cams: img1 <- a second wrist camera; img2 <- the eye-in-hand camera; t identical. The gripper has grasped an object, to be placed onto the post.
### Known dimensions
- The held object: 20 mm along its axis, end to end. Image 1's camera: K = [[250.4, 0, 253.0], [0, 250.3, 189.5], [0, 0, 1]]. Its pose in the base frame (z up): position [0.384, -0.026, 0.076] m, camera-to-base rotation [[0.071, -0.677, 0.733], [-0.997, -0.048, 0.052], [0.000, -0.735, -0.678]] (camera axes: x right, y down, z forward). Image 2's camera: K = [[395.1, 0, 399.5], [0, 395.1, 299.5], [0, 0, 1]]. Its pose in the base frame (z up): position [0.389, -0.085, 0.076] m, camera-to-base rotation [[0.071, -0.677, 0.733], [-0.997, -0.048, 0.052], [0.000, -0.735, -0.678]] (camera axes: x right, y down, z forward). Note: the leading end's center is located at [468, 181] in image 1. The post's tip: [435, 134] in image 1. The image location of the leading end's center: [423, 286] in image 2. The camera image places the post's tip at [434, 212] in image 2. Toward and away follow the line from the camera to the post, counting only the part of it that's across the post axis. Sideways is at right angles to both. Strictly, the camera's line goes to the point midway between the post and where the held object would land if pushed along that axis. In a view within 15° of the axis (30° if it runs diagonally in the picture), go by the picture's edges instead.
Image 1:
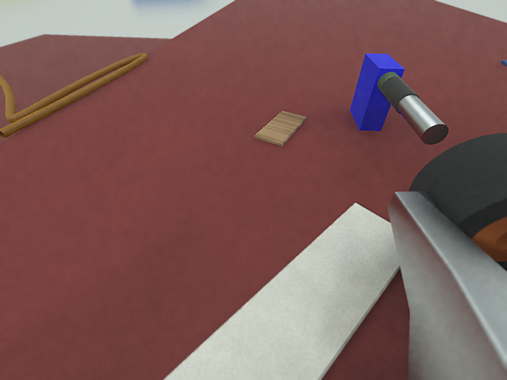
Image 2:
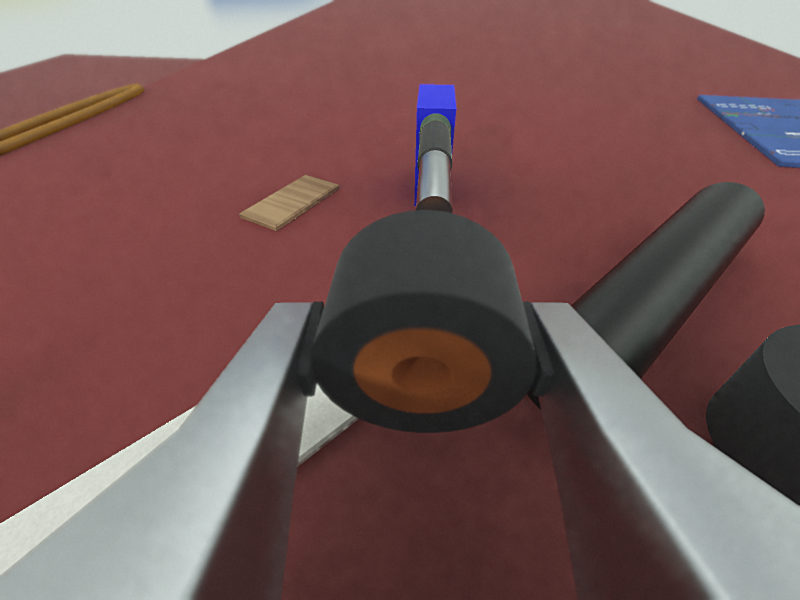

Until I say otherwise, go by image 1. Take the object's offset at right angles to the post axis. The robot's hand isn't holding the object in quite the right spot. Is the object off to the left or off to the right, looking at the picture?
It's off to the left.
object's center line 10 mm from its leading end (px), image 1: [490, 205]
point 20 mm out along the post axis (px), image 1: [464, 168]
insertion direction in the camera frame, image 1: [0.07, -0.68, 0.73]
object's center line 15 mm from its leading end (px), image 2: [422, 347]
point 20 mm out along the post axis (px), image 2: [433, 265]
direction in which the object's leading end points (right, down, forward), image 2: [0.06, -0.67, 0.74]
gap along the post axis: 26 mm
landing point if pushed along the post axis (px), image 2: [426, 214]
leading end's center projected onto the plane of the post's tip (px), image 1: [429, 135]

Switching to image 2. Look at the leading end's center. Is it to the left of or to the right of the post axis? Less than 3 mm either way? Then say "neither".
neither

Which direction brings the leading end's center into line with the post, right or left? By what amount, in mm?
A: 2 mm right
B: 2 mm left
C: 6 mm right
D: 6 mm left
A
